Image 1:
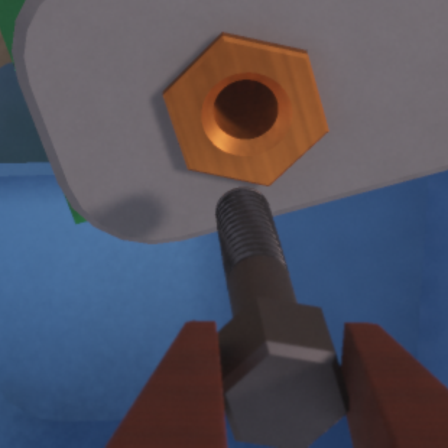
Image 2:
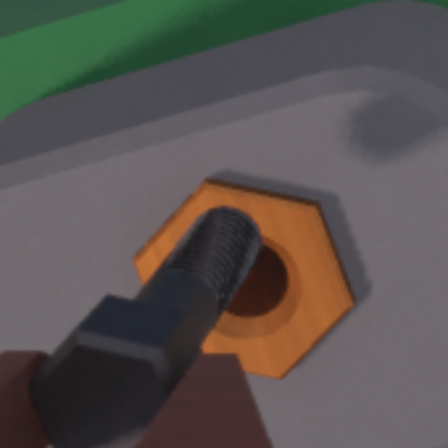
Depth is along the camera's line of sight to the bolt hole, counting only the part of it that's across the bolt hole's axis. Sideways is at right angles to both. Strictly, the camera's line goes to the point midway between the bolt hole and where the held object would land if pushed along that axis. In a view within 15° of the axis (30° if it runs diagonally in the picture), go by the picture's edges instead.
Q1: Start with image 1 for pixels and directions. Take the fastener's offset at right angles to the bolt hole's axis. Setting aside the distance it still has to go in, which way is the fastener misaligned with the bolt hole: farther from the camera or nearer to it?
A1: Farther

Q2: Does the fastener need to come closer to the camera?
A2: Yes.

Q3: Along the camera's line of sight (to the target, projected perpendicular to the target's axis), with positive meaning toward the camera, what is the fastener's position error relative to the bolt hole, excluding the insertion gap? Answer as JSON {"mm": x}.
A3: {"mm": -7.3}

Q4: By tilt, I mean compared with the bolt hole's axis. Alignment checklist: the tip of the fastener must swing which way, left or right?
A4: right

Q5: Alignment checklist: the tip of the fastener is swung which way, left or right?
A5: left

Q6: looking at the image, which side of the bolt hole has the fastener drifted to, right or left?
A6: left

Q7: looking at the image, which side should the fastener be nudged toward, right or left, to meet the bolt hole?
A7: right
